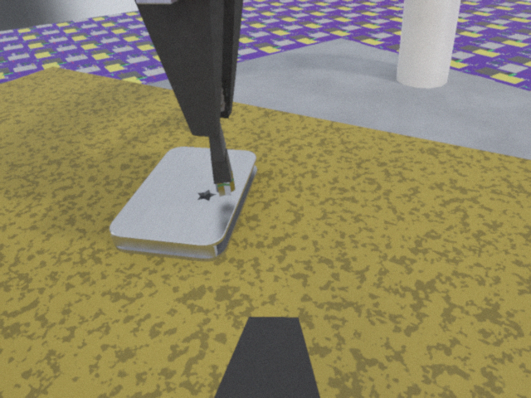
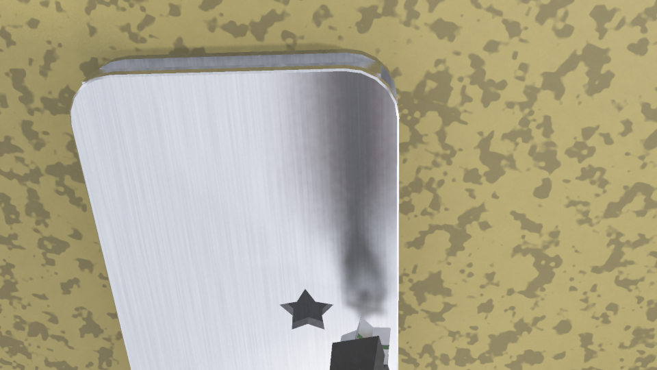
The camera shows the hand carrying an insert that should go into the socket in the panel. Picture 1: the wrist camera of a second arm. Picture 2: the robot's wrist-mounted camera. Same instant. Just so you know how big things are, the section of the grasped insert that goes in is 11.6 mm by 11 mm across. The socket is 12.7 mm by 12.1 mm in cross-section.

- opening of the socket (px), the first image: (205, 195)
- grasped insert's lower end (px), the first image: (225, 192)
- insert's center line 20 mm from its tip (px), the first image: (220, 162)
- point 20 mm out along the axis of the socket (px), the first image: (201, 167)
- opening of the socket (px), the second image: (306, 311)
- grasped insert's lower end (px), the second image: (368, 337)
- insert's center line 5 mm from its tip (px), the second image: (366, 351)
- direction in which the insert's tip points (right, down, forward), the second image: [0.15, -0.39, 0.91]
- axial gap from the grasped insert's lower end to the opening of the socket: 5.7 mm
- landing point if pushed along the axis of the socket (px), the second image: (368, 321)
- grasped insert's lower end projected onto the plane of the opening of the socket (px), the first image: (226, 200)

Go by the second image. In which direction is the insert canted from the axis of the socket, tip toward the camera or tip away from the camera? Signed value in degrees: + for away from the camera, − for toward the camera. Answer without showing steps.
5

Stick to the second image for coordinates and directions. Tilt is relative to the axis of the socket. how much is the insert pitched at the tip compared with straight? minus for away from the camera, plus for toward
-5°

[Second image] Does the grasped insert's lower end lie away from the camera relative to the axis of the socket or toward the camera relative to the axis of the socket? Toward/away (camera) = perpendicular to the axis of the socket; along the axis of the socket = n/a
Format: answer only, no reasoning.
away

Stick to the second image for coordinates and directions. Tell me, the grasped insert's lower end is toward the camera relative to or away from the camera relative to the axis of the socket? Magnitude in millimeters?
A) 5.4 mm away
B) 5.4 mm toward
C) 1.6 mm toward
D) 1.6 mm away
D

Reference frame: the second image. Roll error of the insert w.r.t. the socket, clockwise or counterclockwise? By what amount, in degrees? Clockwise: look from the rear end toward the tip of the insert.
14 degrees counterclockwise

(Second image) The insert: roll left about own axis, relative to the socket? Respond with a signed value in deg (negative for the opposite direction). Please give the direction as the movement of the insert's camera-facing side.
14

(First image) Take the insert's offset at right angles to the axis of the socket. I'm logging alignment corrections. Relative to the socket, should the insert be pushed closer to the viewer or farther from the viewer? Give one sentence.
It should be pushed farther from the viewer.

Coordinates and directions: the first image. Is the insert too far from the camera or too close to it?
Too close to the camera, by 7.9 mm.
